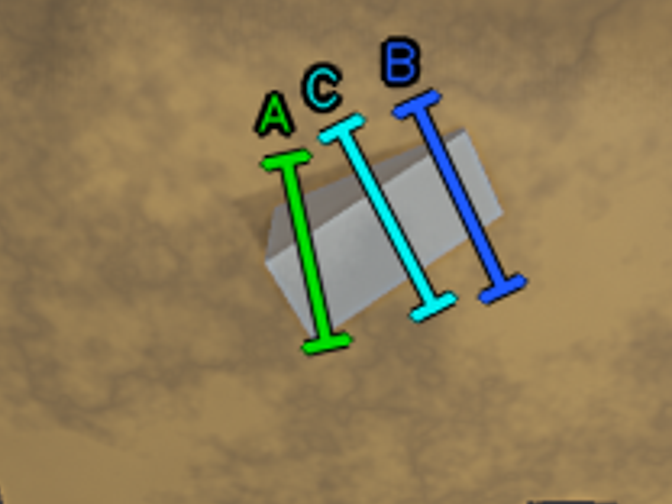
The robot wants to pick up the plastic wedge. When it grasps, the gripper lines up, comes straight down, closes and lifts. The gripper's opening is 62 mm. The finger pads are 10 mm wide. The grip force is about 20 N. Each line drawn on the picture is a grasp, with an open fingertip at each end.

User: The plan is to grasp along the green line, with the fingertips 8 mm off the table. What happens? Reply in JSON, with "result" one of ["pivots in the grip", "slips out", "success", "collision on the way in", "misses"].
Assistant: {"result": "success"}
